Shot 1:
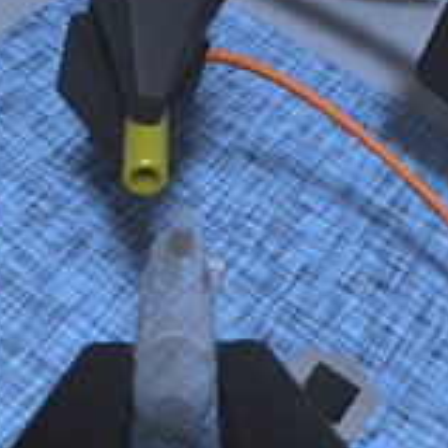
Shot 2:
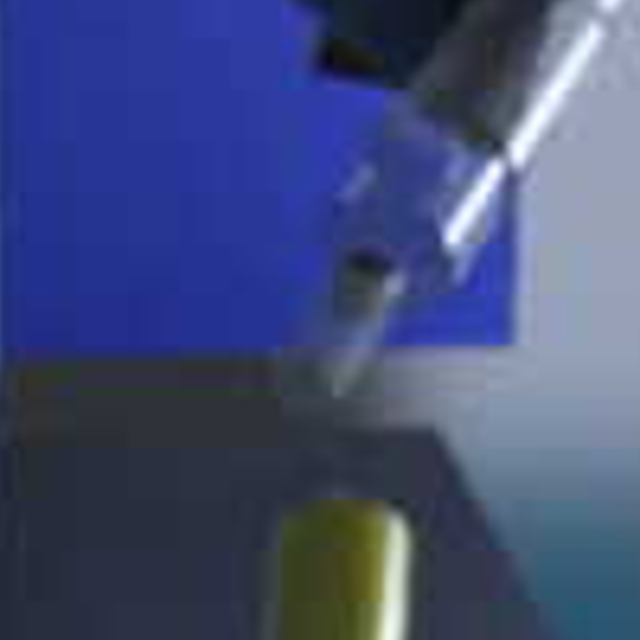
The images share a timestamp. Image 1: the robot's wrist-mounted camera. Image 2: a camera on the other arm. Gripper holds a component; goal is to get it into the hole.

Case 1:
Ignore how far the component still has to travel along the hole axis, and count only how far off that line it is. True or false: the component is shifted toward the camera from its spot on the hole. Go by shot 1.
False
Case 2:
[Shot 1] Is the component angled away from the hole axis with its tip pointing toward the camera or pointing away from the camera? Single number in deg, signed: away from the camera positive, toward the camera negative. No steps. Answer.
+20
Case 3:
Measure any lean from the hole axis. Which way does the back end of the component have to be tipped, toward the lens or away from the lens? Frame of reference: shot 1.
Away from the lens
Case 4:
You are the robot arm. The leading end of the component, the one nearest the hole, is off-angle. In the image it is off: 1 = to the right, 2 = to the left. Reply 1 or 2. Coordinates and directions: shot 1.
1
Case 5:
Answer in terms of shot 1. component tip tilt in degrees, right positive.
2
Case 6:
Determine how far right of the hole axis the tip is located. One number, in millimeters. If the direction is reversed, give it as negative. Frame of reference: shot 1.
+6.8
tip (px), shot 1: (181, 217)
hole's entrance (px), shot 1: (145, 179)
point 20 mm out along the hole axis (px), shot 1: (143, 254)
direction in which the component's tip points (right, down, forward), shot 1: [0.04, -0.31, 0.95]
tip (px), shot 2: (299, 388)
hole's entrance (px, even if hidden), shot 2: (342, 535)
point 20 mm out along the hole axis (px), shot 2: (360, 315)
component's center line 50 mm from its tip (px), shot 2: (540, 28)
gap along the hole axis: 5.5 mm
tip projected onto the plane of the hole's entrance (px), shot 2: (292, 453)
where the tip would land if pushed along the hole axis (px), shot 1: (181, 198)
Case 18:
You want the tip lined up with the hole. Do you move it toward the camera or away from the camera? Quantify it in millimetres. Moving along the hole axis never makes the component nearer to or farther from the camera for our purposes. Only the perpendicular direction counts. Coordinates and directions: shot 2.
away, 7.5 mm
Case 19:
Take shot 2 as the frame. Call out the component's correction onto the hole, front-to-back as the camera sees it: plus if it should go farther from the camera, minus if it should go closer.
+7.5 mm
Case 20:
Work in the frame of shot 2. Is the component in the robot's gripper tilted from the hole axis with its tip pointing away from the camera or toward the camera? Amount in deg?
toward, 6 degrees
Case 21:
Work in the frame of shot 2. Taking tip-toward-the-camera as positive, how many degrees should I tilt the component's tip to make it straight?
-6 degrees
